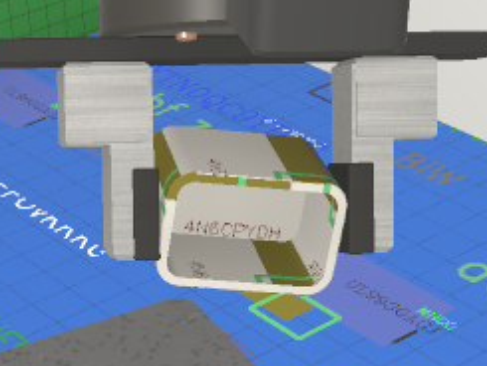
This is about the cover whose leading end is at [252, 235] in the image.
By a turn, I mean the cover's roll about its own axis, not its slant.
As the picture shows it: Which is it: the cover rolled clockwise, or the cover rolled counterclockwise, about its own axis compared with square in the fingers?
Clockwise
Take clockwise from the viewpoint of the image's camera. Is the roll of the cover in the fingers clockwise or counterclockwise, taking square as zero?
Clockwise
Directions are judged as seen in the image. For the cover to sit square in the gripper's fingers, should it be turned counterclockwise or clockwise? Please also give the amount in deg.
Counterclockwise, 6°
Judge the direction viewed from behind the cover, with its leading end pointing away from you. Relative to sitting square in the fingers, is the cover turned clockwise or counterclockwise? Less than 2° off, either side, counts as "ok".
Counterclockwise
